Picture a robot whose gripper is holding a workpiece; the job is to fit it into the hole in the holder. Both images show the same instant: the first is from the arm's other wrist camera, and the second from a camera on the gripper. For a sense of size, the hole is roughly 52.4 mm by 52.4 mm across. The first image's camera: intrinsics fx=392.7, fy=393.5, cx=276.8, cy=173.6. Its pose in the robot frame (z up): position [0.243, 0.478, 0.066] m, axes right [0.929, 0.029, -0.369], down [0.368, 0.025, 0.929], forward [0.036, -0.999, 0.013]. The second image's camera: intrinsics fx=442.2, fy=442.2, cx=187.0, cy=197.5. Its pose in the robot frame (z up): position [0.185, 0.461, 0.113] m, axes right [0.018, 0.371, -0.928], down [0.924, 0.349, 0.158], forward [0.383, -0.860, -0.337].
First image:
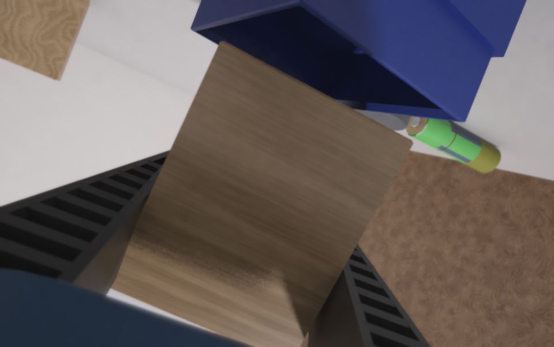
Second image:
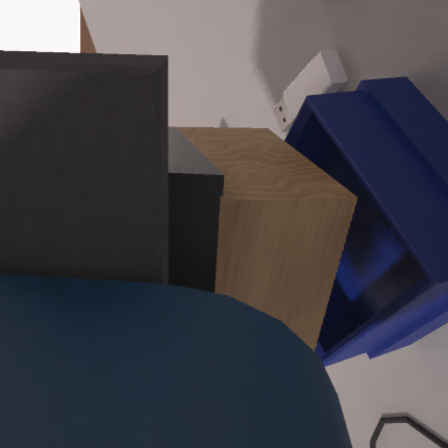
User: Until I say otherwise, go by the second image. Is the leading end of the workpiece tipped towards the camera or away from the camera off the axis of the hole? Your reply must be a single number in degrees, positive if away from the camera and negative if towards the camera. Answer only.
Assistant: -4

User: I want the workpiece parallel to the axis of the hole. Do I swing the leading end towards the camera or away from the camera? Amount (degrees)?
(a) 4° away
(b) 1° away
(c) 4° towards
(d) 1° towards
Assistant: a

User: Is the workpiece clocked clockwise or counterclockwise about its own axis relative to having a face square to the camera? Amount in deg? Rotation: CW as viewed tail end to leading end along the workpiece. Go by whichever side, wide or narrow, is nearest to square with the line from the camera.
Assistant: clockwise, 32°

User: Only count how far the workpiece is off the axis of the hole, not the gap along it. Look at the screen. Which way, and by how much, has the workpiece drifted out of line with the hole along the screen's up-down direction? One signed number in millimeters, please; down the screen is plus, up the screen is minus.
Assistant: -2.6 mm

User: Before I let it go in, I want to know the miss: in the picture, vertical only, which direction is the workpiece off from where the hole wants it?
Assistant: Up

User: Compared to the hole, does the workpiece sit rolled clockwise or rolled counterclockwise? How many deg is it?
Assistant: counterclockwise, 27°

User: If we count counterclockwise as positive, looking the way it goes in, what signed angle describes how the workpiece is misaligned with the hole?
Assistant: 27°

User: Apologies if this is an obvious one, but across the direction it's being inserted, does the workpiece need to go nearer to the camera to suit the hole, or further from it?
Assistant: nearer

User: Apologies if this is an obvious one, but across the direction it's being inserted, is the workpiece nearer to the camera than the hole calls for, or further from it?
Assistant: further

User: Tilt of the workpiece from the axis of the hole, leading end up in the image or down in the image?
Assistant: down

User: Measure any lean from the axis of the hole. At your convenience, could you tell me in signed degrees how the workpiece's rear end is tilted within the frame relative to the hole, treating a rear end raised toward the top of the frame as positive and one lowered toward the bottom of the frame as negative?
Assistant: +9°
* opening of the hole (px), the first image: (317, 73)
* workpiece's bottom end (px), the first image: (307, 93)
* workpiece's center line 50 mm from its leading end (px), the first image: (233, 239)
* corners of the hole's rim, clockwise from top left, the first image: (203, 34), (302, 12), (447, 117), (325, 103)
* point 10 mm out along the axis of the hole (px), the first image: (304, 106)
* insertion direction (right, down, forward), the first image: [0.37, -0.93, -0.01]
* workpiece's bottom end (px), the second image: (288, 236)
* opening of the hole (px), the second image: (313, 239)
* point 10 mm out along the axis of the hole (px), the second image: (284, 246)
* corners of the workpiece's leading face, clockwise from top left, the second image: (269, 130), (357, 198), (311, 361), (247, 259)
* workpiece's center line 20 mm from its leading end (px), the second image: (225, 239)
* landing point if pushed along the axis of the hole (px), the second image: (304, 232)
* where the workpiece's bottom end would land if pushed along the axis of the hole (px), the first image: (314, 75)

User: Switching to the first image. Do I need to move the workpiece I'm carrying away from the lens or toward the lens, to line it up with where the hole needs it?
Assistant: I need to move it toward the lens.
